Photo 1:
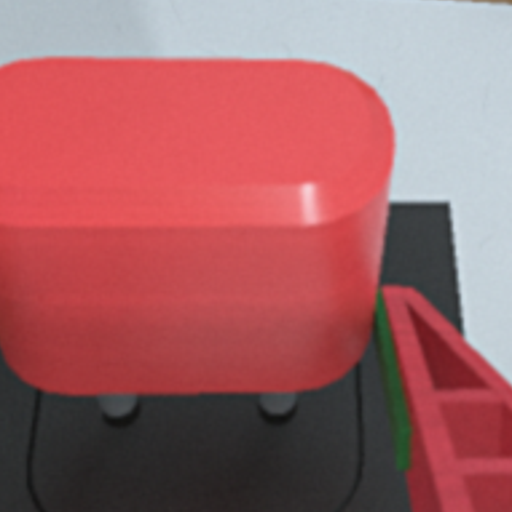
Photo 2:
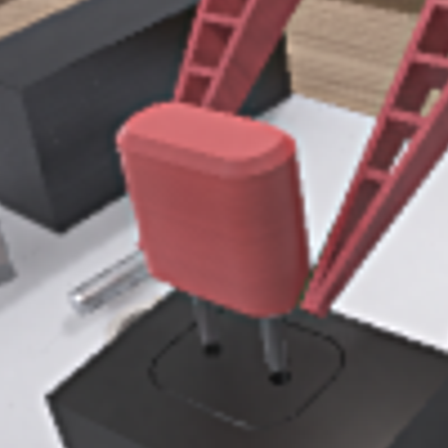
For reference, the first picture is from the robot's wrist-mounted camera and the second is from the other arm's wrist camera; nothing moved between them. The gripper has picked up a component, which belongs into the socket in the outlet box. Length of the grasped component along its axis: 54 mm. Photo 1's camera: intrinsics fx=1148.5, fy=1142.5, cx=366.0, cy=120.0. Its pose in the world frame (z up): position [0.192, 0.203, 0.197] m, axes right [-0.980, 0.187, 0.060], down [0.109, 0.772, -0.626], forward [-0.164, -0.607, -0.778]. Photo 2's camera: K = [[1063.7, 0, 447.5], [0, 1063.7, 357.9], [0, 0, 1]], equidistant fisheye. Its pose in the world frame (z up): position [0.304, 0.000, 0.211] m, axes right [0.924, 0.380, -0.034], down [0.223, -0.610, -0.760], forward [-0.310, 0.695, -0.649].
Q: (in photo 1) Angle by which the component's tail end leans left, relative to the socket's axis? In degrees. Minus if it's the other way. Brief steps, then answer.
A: Lower end at (198, 399)
50 mm back along its center line: (169, 149)
If it were straight, that would be at (167, 149)
The difference has a component of 1.7 px right
At about 11.74 px/mm, that's 1.7 / 11.74 = 0.1 mm
Its tail end leans asin(0.1 / 50) = 0° that way
Answer: 0
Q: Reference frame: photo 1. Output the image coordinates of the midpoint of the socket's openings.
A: (199, 408)
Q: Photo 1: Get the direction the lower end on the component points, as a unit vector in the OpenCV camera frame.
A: [-0.06, 0.62, 0.78]
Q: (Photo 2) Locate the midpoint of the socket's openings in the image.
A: (246, 363)
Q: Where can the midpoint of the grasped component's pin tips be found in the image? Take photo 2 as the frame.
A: (244, 352)
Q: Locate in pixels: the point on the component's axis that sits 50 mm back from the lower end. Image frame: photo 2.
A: (205, 148)
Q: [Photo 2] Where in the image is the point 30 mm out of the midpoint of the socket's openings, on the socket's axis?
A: (223, 249)
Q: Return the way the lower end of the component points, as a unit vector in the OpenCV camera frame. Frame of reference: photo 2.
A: [0.04, 0.76, 0.65]
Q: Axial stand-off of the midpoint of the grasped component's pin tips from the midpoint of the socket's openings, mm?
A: 3.0 mm
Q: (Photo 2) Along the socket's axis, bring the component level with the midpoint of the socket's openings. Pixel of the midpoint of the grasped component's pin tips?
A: (246, 362)
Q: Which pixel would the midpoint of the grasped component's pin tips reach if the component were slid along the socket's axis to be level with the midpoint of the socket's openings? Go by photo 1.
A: (199, 410)
